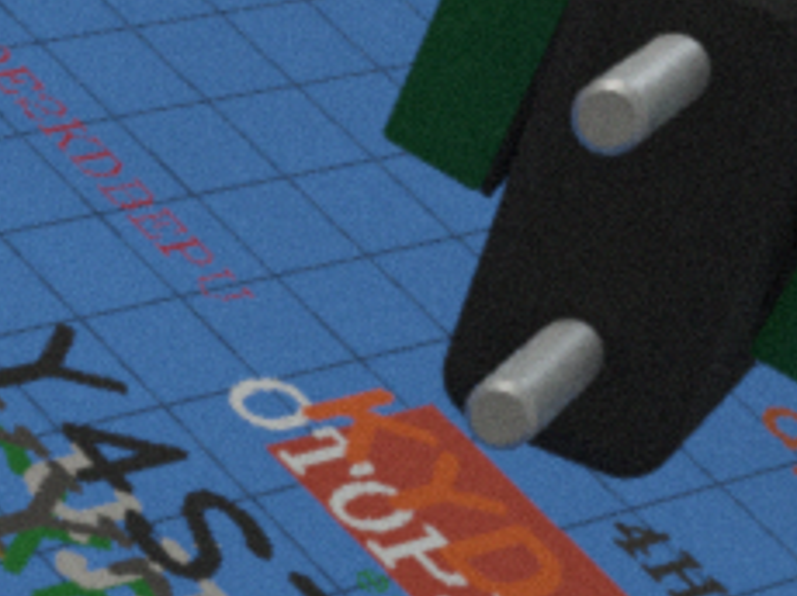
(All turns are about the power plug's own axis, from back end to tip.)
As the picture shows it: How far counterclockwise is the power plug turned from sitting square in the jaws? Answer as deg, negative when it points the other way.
10
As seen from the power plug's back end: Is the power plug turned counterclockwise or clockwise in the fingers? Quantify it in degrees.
clockwise, 10 degrees
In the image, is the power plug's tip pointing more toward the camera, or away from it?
toward
